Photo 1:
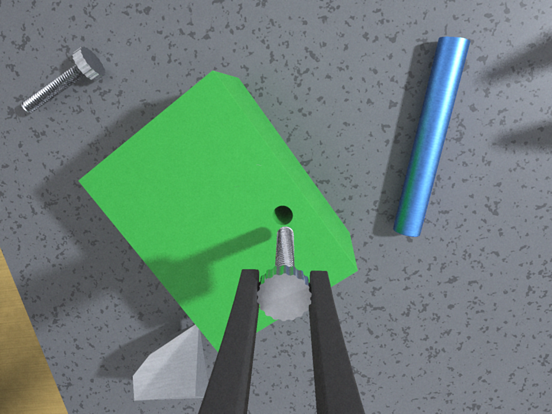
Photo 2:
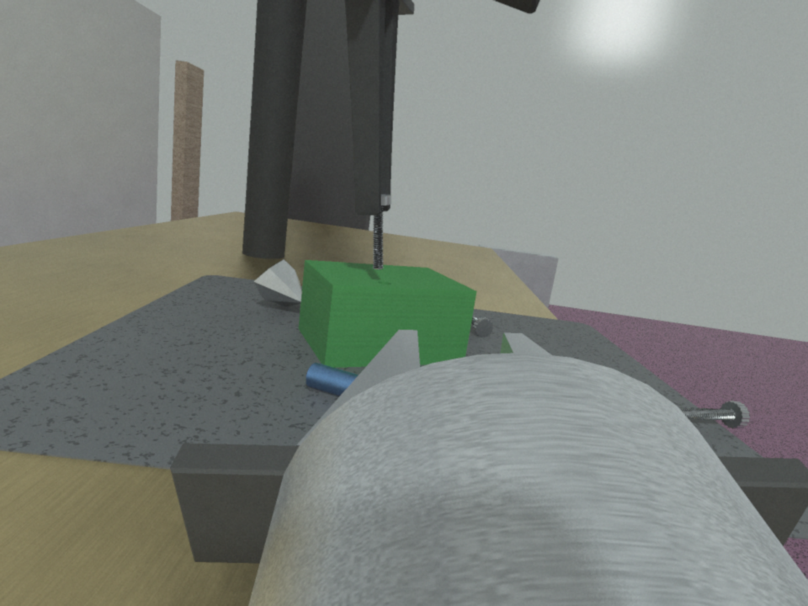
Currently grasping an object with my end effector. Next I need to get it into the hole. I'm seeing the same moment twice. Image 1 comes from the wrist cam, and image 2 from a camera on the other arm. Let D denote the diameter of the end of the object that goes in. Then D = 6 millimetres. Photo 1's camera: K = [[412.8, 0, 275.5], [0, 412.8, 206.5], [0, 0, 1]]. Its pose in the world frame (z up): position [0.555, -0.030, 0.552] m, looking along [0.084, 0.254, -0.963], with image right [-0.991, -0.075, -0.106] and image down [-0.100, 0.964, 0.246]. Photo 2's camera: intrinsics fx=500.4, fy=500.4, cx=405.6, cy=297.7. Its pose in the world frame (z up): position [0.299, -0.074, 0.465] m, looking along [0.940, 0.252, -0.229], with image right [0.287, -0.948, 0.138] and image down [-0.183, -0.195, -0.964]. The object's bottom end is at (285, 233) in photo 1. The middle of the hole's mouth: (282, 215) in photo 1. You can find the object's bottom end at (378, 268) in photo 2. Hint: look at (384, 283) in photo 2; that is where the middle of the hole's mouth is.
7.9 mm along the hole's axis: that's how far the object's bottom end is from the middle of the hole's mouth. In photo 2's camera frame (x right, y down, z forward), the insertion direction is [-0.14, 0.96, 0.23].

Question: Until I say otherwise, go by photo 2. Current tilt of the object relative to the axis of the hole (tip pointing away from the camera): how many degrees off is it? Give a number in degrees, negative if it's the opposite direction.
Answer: 3
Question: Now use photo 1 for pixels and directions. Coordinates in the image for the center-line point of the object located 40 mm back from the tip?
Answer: (284, 296)
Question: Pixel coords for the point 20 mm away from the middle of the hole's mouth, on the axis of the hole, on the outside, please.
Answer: (277, 231)
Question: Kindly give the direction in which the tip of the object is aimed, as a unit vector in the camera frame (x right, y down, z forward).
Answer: [0.03, -0.35, 0.94]
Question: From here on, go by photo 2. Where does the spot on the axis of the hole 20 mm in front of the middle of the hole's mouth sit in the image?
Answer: (389, 248)
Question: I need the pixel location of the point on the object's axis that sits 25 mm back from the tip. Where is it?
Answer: (378, 224)
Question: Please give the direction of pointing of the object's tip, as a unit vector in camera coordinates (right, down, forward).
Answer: [-0.02, 0.96, 0.28]
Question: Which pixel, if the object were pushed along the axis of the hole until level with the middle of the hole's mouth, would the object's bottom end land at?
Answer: (376, 282)
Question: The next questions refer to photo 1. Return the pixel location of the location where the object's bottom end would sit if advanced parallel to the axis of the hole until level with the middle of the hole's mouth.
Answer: (287, 227)
